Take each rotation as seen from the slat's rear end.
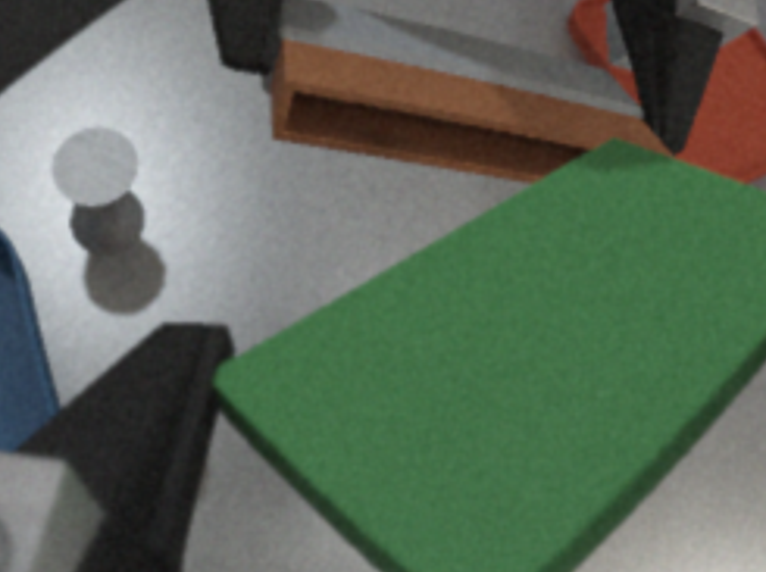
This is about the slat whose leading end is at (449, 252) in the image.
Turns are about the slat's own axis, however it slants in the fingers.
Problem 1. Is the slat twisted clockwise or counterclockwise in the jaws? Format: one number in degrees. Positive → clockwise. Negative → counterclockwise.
-4.1
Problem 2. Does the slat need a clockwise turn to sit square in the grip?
Yes
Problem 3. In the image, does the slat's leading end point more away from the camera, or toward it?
Away
